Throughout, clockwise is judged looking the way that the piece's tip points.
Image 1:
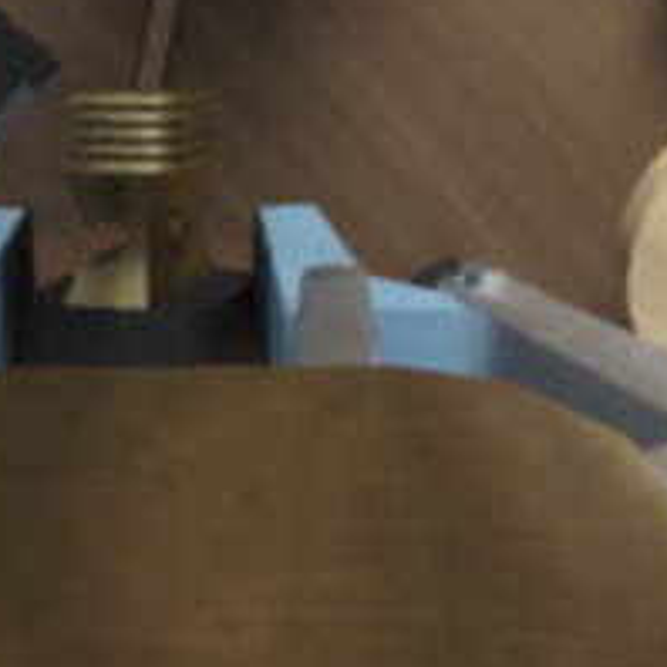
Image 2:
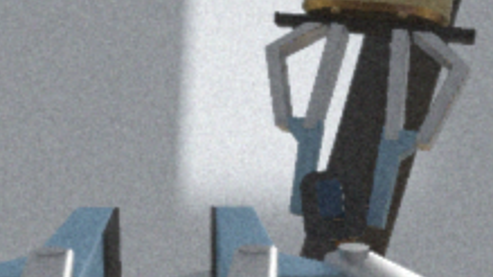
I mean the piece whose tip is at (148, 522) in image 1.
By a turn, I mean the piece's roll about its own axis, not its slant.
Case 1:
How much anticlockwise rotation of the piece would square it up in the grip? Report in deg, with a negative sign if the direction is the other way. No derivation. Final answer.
17
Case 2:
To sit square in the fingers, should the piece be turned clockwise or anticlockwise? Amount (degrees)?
17 deg anticlockwise
